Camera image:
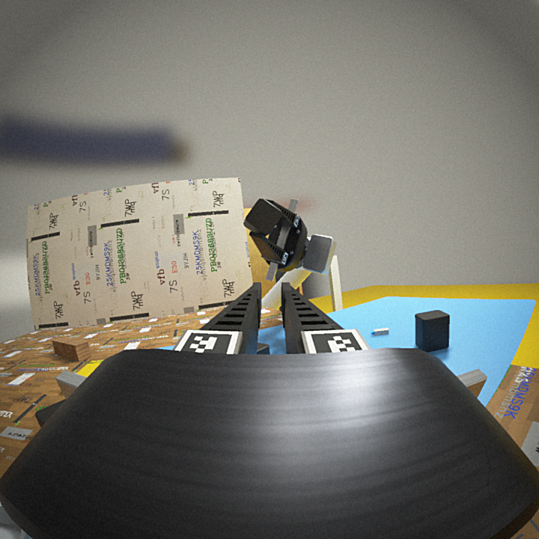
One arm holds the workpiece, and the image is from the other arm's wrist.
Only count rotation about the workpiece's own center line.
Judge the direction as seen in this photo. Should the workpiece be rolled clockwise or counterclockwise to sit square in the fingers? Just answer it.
counterclockwise
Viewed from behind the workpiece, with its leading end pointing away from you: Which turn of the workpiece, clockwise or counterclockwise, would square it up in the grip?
clockwise
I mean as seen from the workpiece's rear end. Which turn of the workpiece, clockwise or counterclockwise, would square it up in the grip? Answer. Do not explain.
clockwise
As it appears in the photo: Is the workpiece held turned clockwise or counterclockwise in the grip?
clockwise
